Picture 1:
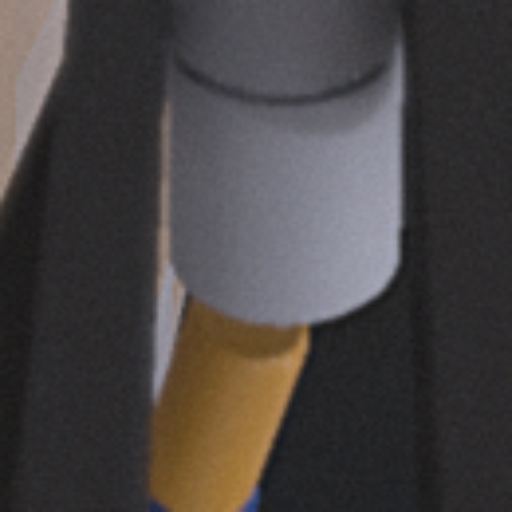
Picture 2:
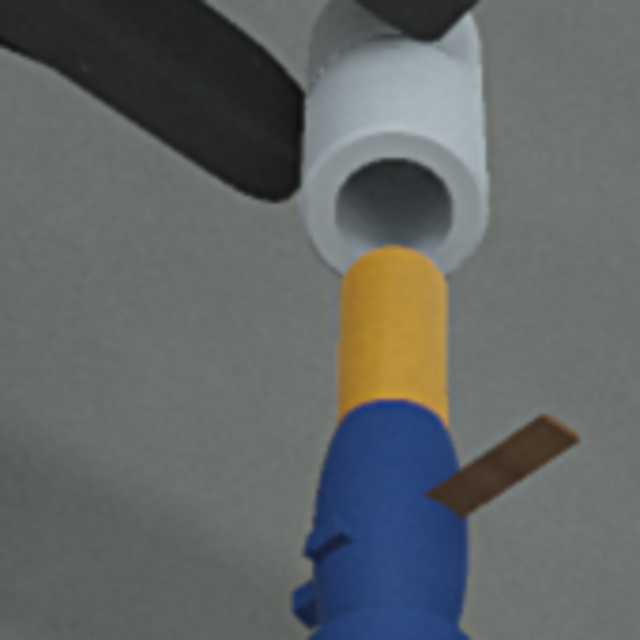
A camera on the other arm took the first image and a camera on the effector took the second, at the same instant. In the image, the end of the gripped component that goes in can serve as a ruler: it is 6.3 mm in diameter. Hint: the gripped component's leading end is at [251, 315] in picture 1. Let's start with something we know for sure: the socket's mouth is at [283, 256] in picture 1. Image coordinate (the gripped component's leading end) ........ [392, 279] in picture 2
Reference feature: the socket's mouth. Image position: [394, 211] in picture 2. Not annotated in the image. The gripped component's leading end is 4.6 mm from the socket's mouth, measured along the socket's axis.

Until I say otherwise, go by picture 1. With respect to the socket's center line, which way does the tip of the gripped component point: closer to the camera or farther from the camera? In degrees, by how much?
12° closer

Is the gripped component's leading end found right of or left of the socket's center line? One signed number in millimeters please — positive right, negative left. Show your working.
Tip at [251, 315], socket at [283, 256]
Gap along the axis ≈ 4.6 mm
Pushed straight in, it lands at [251, 239]
Its miss has a component of 32.4 px left
Scale that way ≈ 20.38 px/mm
Offset = 32.4 / 20.38 = 1.6 mm
Answer: -1.6

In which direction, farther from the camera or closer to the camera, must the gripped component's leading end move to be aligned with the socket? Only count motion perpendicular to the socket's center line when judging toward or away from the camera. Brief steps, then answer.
Picture 1: tip at [251, 315], socket at [283, 256]
Picture 2: tip at [392, 279], socket at [394, 211]
Let g be the gap along the axis, d the offset away from picture 1's camera, and s the offset to the right in picture 1
s ≈ -1.6 mm
In picture 1 it looks 2.9 mm out along the axis: 0.8 g - 0.6 d = 2.9
In picture 2 it looks 3.9 mm out along the axis: 0.45 g + 0.59 d - 0.67 s = 3.9
Solving: g = 4.6 mm, d = 1.3 mm
Answer: Closer
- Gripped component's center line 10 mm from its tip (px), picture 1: [206, 441]
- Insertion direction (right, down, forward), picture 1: [0.00, -0.92, -0.38]
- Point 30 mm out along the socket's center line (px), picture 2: [393, 473]
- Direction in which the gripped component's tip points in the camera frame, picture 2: [0.02, -0.76, 0.65]
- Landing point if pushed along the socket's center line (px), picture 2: [393, 243]

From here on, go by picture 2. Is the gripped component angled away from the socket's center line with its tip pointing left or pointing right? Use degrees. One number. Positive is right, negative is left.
0
